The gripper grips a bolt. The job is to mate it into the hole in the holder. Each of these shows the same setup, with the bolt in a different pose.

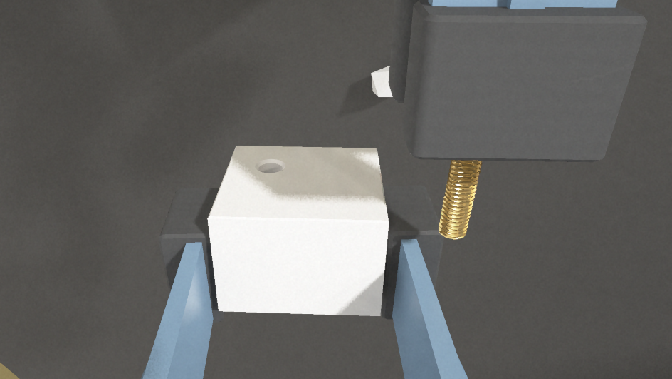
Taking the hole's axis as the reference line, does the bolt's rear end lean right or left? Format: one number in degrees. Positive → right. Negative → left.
+1
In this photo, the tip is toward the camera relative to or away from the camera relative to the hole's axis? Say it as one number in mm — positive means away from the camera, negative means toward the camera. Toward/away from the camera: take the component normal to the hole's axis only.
-19.0
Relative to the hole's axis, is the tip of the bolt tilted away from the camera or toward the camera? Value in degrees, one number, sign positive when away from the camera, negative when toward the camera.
+3
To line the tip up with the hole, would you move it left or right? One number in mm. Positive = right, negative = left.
-29.3
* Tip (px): (451,231)
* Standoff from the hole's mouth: 0.6 mm

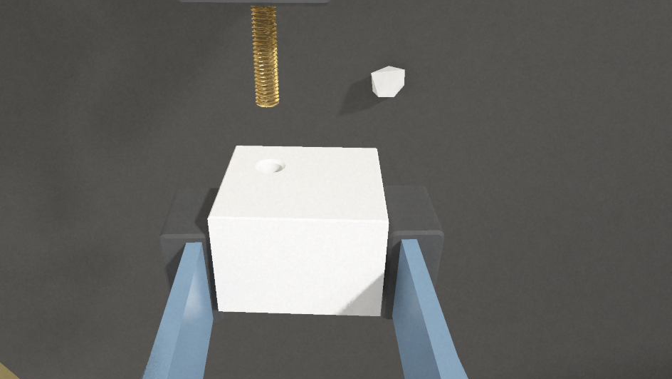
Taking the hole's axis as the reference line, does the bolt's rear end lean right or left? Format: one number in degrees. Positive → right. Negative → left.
0
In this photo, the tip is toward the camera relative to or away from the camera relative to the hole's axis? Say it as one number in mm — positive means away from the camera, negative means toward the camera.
0.0
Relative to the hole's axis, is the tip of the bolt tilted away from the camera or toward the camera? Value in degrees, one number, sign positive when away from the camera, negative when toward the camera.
0
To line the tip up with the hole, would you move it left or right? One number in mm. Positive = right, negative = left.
0.0
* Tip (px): (267,103)
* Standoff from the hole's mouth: 11.8 mm

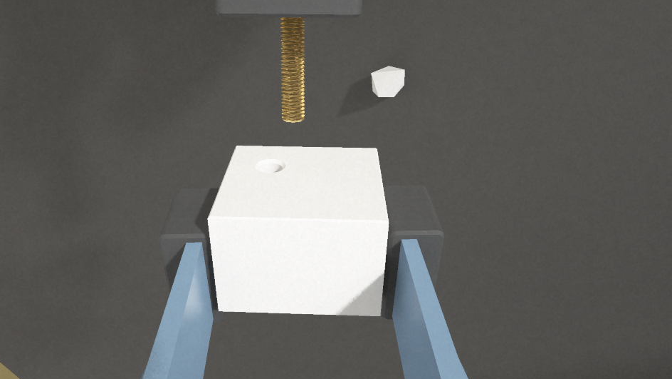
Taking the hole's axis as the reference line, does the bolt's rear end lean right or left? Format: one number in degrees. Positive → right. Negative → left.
+1
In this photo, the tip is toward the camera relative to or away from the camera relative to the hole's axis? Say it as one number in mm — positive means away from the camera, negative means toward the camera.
+0.3
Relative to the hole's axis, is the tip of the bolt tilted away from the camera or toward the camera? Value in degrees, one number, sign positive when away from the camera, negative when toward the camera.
-6
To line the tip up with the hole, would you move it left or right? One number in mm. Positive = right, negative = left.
-4.3
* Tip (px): (293,119)
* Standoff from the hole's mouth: 8.7 mm

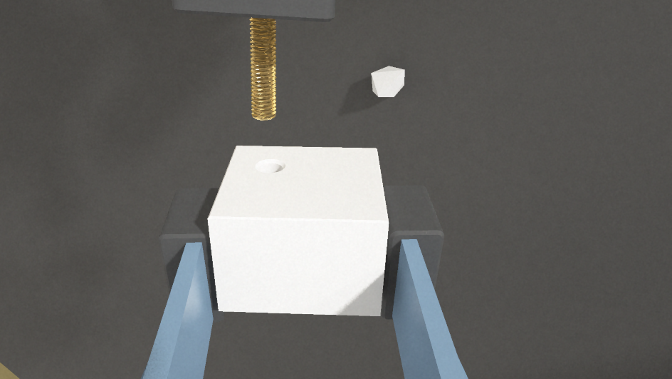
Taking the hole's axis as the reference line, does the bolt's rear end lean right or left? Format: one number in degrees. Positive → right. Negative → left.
+2
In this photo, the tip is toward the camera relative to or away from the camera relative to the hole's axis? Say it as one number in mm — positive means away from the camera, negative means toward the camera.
-4.3
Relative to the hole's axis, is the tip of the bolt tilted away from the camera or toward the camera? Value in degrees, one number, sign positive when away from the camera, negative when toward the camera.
+2
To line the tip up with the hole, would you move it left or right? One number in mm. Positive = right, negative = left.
+0.7
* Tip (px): (263,115)
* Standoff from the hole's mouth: 11.3 mm
